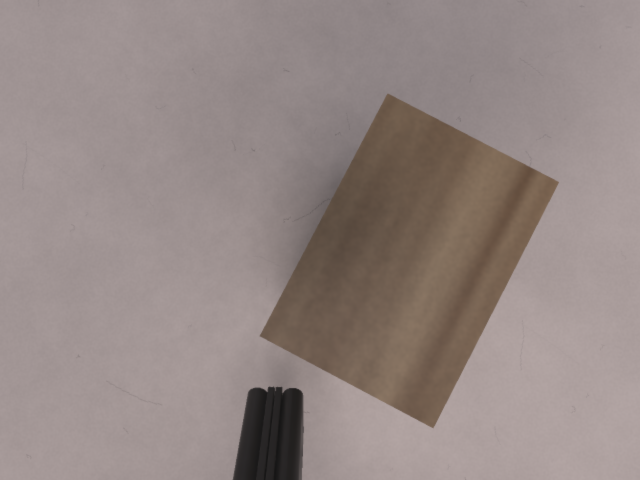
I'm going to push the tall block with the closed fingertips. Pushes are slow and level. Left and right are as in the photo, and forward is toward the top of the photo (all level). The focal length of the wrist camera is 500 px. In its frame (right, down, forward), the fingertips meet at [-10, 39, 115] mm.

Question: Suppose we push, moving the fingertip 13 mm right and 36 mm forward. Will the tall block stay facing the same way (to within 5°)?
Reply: No.

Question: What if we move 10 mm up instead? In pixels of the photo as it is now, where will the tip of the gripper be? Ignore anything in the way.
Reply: [272, 425]

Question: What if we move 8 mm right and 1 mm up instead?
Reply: [311, 413]
